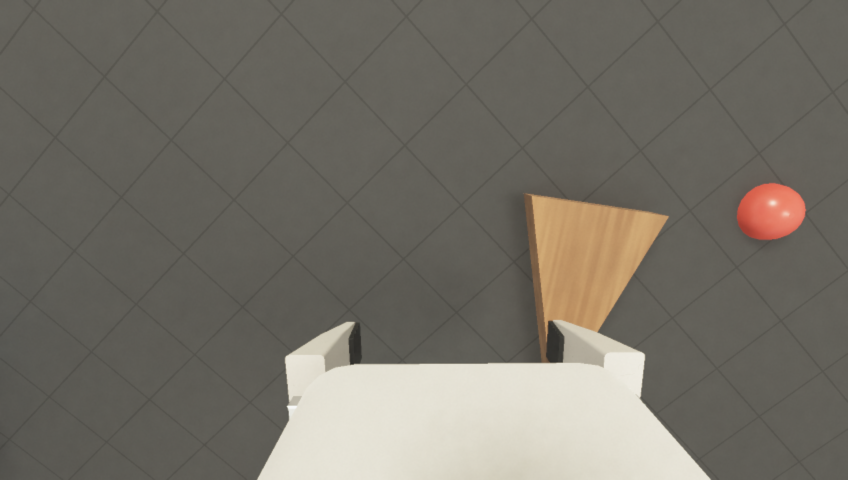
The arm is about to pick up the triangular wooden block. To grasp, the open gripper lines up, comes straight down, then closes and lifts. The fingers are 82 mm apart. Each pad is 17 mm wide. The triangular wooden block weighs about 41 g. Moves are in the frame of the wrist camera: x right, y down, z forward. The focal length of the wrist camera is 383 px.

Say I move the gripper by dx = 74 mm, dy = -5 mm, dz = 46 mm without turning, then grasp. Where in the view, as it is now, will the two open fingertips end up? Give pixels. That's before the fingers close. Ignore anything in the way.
[505, 309] and [652, 308]

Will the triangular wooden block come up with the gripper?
Yes

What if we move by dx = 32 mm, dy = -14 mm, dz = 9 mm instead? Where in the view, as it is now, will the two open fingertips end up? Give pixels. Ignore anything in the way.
[432, 304] and [609, 302]

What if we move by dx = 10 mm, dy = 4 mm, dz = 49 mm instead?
[392, 324] and [535, 322]

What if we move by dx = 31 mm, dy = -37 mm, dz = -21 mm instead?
[432, 259] and [645, 257]

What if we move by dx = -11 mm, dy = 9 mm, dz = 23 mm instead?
[347, 345] and [510, 344]

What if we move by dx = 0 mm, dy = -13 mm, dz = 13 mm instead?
[365, 304] and [537, 303]

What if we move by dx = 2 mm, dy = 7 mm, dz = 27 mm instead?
[372, 339] and [532, 338]
